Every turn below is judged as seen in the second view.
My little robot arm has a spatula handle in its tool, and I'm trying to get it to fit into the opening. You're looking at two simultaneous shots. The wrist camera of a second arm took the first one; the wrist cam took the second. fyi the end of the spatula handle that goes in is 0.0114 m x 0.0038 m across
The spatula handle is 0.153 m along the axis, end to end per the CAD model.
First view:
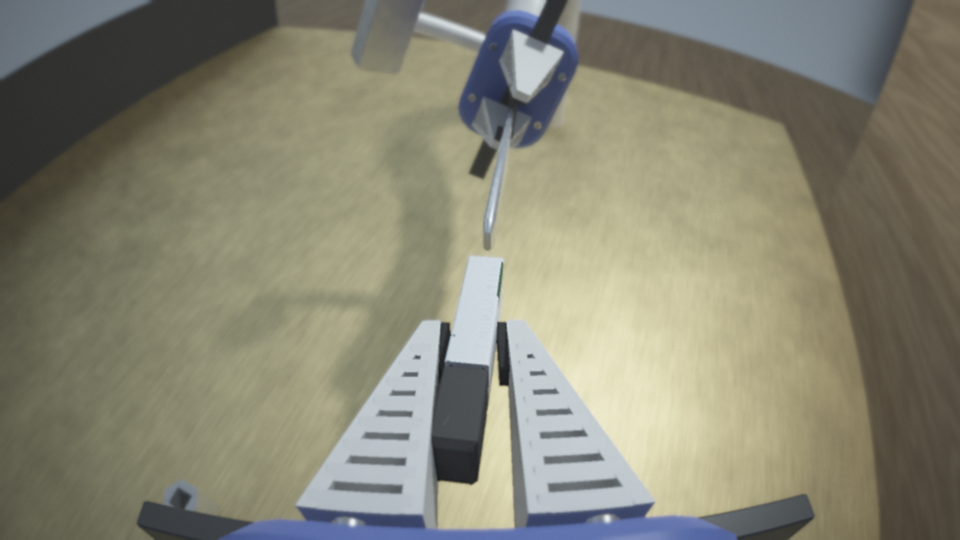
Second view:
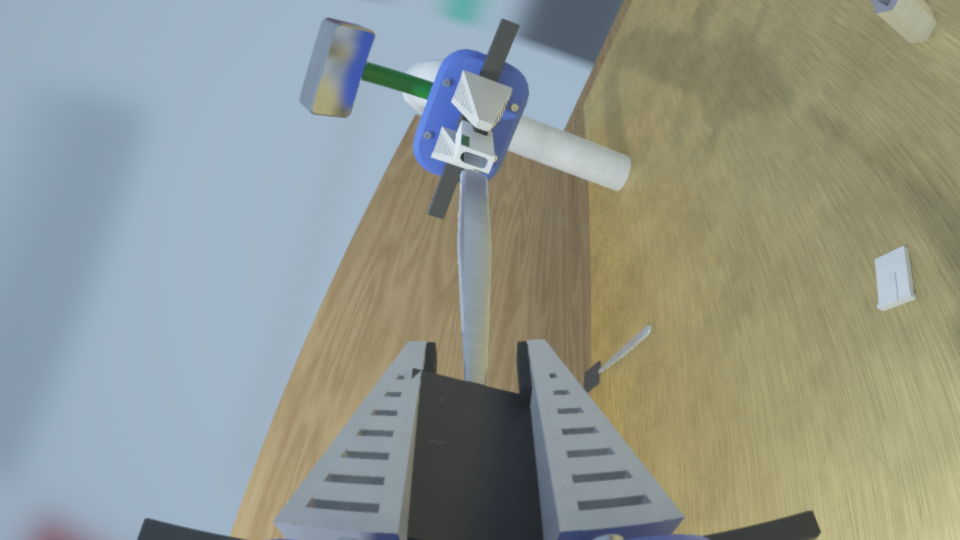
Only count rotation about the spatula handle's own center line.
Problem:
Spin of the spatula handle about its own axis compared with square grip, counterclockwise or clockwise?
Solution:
clockwise
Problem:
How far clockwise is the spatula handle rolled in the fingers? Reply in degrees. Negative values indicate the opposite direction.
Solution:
+21.4
